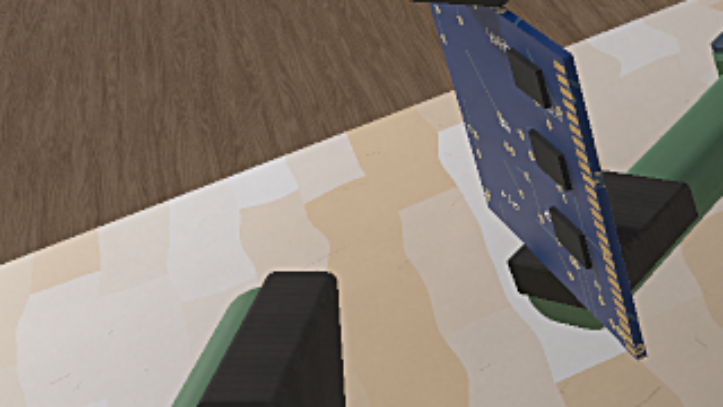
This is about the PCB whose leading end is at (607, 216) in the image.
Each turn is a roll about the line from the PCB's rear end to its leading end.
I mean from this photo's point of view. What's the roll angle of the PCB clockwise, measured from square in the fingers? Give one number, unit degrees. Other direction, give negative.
+4

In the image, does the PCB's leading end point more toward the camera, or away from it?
Toward

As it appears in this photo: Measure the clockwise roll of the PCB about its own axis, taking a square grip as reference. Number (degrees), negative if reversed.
+4
